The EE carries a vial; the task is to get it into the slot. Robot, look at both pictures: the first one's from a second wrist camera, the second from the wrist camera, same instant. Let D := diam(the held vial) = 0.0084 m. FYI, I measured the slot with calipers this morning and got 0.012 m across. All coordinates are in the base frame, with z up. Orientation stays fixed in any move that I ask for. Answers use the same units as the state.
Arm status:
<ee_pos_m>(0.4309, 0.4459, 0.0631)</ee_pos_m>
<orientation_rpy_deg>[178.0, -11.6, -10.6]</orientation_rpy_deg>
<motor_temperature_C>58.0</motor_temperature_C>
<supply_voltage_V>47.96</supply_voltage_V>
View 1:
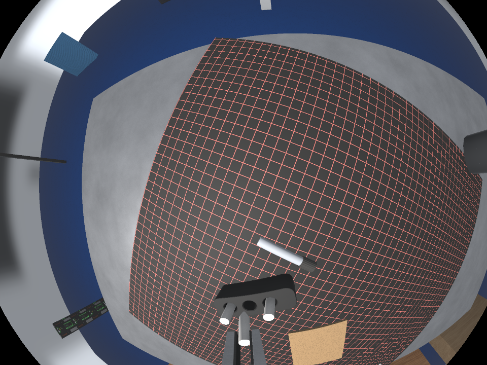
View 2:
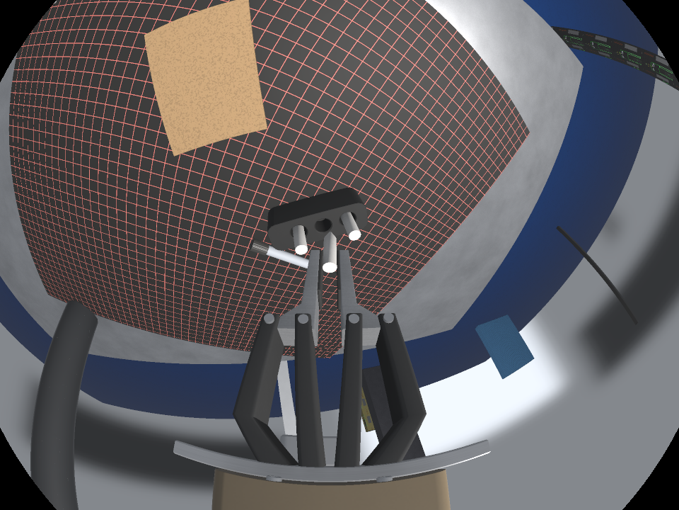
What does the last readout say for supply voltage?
47.96 V
